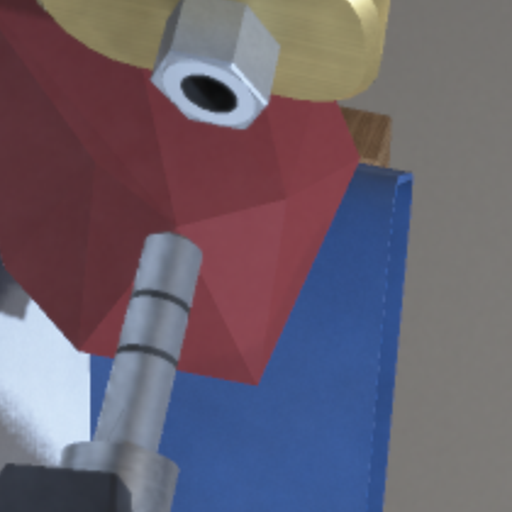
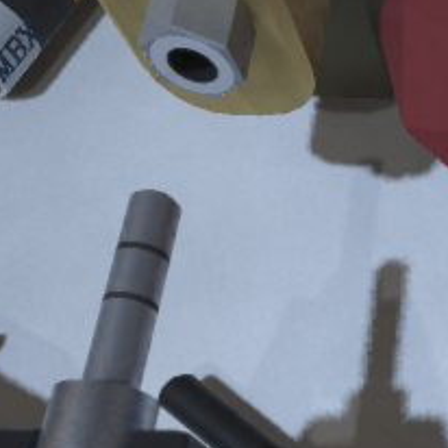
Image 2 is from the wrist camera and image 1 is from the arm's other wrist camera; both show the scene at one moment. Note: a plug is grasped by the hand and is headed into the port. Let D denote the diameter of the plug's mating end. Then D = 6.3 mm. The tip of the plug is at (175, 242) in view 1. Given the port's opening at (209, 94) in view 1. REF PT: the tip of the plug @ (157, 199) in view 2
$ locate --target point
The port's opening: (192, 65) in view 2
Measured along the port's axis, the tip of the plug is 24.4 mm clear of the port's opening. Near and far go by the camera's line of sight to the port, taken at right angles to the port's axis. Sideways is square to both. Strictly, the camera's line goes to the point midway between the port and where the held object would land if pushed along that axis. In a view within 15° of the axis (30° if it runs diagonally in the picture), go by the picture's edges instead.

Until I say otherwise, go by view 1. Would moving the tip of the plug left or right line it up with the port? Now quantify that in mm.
0.2 mm left
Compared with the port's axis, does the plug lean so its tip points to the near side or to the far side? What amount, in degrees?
0 degrees
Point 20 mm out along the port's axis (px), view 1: (180, 214)
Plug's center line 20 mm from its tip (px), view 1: (141, 383)
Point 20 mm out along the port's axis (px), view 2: (165, 174)
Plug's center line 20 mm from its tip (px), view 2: (125, 326)
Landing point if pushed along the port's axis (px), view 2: (191, 64)
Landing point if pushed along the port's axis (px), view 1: (211, 93)
